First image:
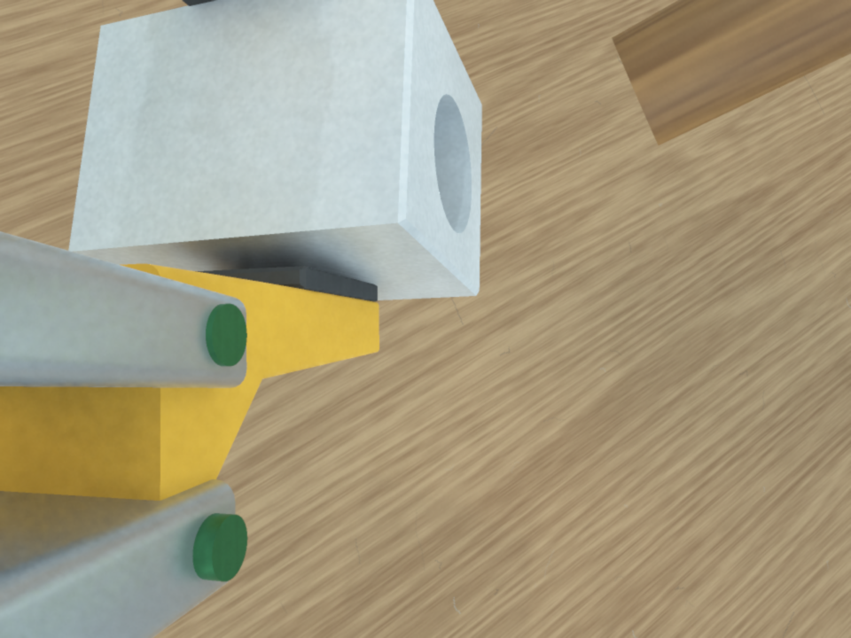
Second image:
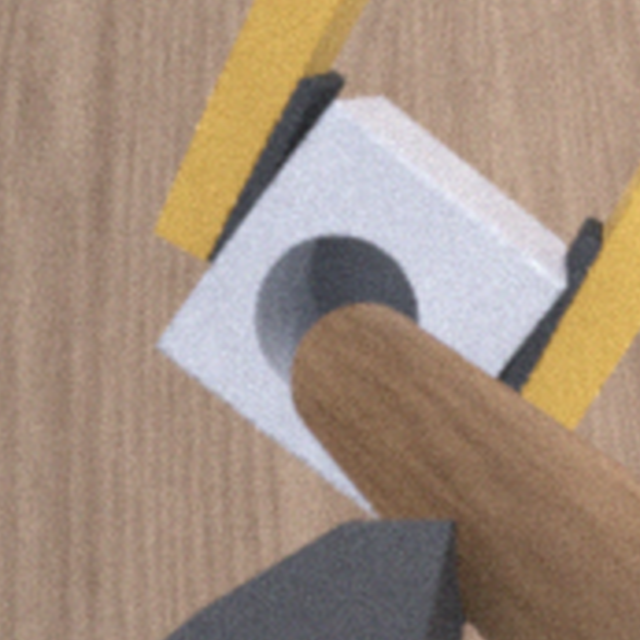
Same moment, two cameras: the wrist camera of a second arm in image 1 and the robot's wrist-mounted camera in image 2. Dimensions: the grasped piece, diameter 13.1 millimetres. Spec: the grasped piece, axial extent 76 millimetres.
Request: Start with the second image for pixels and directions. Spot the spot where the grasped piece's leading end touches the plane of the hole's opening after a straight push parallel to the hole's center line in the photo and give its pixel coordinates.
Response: [389, 337]
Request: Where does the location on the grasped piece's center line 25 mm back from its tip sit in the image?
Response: [443, 452]
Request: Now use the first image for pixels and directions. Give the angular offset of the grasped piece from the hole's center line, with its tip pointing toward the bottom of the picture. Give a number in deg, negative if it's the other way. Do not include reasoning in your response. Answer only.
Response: 21
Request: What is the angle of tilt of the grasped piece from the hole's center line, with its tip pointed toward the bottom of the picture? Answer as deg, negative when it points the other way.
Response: 21
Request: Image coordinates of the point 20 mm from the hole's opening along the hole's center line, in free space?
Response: [622, 146]
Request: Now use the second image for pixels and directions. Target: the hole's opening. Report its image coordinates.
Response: [336, 318]
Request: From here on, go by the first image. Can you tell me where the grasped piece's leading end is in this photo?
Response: [635, 92]
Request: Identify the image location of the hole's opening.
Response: [454, 165]
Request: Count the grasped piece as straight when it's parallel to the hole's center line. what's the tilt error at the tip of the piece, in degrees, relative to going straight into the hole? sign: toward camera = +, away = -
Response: -2°
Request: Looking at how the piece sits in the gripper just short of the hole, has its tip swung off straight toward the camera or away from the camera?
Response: Its tip has swung 2° away from the camera.
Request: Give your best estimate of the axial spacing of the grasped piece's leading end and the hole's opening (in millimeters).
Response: 21.7
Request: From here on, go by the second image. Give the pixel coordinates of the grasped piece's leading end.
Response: [362, 378]
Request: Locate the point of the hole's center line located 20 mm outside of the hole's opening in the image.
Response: [304, 353]
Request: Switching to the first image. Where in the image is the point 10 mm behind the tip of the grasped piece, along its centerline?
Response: [726, 44]
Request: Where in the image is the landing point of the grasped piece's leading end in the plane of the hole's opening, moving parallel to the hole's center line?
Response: [451, 118]
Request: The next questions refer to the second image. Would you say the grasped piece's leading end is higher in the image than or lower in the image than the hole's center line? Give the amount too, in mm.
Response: 2.2 mm lower
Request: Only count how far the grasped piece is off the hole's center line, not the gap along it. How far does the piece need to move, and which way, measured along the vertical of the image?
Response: 2.2 mm toward the top
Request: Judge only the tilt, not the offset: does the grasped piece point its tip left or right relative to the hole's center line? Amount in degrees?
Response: 20° left
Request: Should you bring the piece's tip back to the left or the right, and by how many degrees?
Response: The right, 20°
